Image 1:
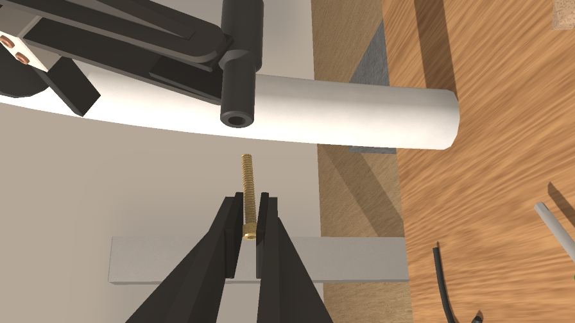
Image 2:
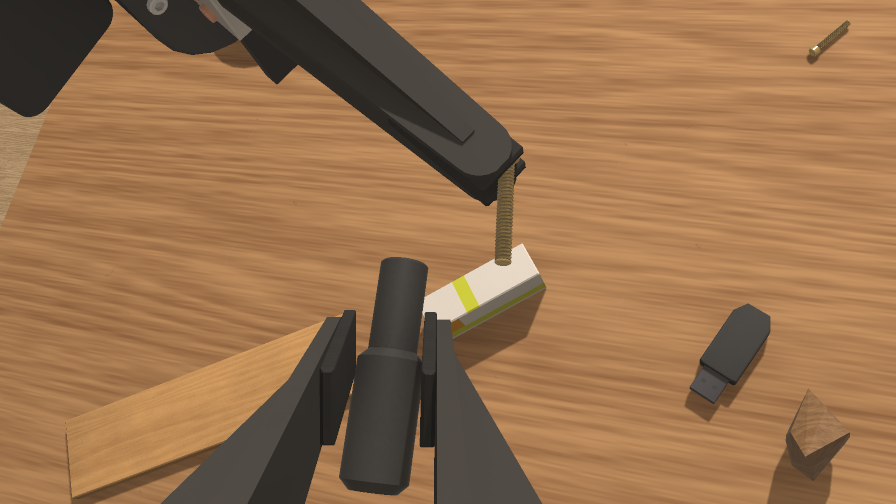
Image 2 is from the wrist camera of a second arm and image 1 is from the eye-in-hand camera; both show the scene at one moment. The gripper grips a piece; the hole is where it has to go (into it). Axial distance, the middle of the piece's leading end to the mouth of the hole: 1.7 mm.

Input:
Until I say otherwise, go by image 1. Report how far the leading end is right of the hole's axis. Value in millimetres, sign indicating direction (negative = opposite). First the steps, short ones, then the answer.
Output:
Leading end at (246, 156), hole at (236, 120)
Gap along the axis ≈ 1.7 mm
Pushed straight in, it lands at (246, 150)
Its miss has a component of 11.0 px right
Scale that way ≈ 3.9 px/mm
Offset = 11.0 / 3.9 = 2.8 mm
=> 2.8

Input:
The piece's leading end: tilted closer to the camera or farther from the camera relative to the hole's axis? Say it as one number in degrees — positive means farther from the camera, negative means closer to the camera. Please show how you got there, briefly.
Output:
If it were straight, the piece would be seen about 65° from end-on
It's seen about 61° from end-on
Its rear end leans 65 - 61 = 4° closer to the camera, so its leading end points farther from the camera
=> 4

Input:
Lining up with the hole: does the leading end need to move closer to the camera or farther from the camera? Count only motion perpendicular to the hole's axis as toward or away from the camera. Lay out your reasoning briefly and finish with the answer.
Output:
Image 1: leading end at (246, 156), hole at (236, 120)
Image 2: leading end at (502, 263), hole at (404, 263)
Let g be the gap along the axis, d the offset away from image 1's camera, and s the offset to the right in image 1
s ≈ 2.8 mm
In image 1 it looks 9.4 mm out along the axis: 0.88 g + 0.48 d - 0.01 s = 9.4
In image 2 it looks 16.5 mm across the axis (right is positive): 0.94 d + 0.33 s = 16.5
Solving: g = 1.7 mm, d = 16.6 mm
=> closer

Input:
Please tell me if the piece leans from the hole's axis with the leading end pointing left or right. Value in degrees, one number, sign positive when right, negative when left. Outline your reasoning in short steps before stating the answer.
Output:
Leading end at (246, 156)
20 mm back along its center line: (251, 224)
If it were straight, that would be at (243, 227)
The difference has a component of 7.8 px right
At about 3.95 px/mm, that's 7.8 / 3.95 = 2.0 mm
Its rear end leans asin(2.0 / 20) = 6° that way, so its leading end points left
=> -6
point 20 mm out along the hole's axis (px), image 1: (232, 198)
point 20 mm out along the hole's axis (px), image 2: (420, 156)
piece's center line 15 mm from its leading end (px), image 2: (505, 185)
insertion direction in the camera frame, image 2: [-0.12, 0.95, -0.27]
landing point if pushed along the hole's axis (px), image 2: (501, 272)
